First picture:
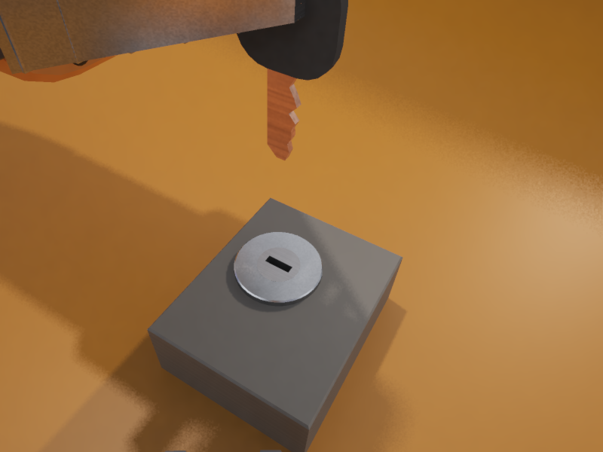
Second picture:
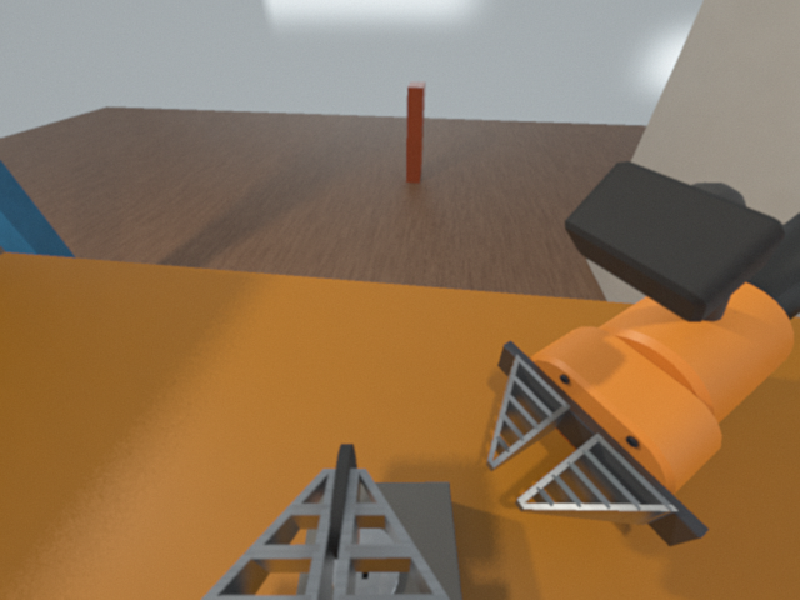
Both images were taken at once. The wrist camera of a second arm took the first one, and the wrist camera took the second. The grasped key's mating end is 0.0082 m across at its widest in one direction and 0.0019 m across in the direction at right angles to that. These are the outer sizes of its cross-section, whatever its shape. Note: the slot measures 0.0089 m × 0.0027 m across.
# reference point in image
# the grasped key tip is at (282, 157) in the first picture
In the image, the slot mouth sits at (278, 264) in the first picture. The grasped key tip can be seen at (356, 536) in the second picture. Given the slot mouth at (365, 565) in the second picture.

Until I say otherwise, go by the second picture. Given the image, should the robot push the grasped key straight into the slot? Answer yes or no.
Yes. It's lined up and straight, so slide it straight in.
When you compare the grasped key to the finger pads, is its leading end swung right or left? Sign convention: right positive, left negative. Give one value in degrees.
0
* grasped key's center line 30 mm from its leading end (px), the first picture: (286, 40)
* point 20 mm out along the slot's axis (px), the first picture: (280, 222)
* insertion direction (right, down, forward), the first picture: [-0.05, 0.68, 0.73]
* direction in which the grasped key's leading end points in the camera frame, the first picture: [-0.05, 0.68, 0.73]
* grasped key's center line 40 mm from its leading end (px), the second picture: (343, 492)
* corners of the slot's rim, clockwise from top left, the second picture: (363, 552), (369, 552), (368, 579), (361, 579)
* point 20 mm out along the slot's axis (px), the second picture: (362, 553)
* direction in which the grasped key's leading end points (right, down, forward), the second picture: [0.00, 0.75, 0.67]
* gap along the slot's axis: 44 mm
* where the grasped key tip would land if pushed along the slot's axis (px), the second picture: (365, 565)
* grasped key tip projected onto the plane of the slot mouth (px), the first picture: (278, 263)
